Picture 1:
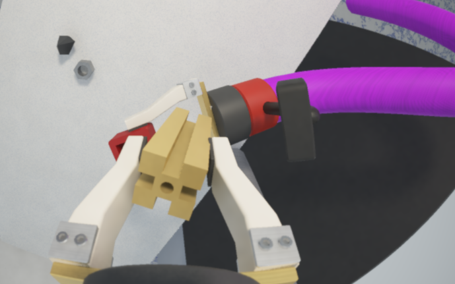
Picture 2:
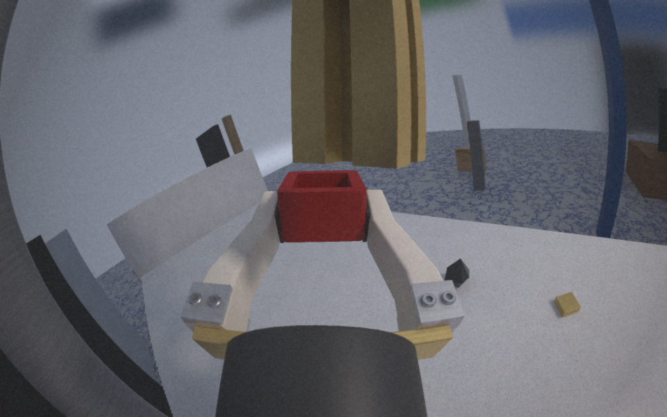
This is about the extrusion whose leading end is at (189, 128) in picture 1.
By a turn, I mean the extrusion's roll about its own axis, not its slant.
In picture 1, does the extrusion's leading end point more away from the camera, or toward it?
away
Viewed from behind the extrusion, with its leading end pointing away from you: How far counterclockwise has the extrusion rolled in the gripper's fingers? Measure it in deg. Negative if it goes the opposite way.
-15
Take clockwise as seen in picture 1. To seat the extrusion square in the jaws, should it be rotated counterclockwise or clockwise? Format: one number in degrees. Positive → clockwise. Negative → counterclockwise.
-15
